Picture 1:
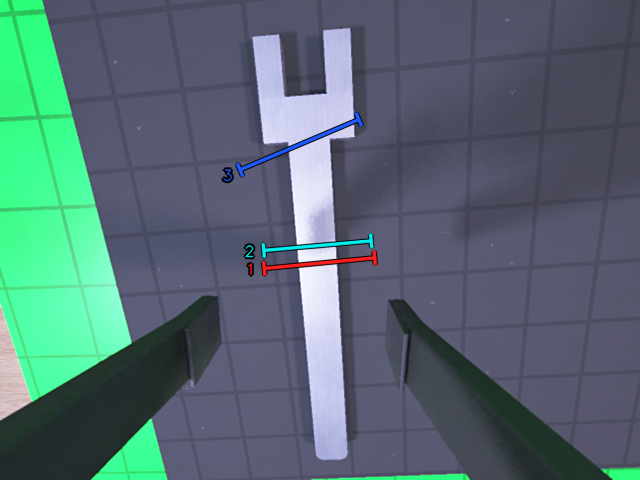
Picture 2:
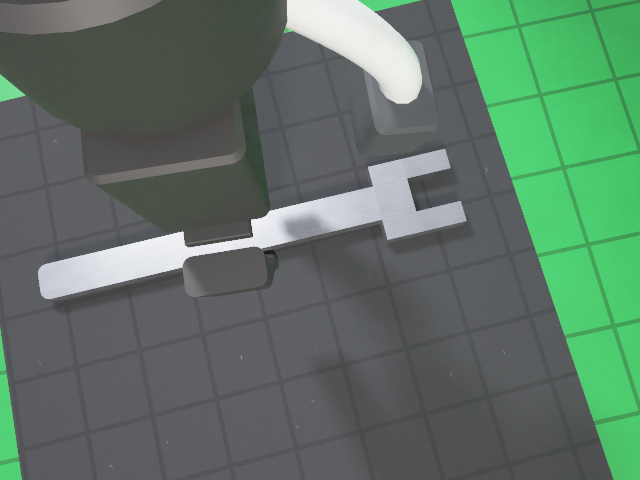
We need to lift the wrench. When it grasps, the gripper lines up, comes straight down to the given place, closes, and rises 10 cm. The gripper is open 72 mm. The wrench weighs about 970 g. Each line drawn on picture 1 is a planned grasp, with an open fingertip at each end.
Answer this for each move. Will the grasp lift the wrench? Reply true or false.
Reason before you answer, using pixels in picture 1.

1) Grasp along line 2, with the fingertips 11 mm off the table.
Open fingertips: (263, 250) and (371, 240)
Way in: clear.
The fingers overlap it by 3 mm from their tips.
Width at the pads: 25 mm
Once gripped, the pads press on it head-on.
Weight: about 970 g
Center of mass: (318, 260), 12 mm horizontally from the middle of where it's gripped
The pads can hold that.
Answer: true
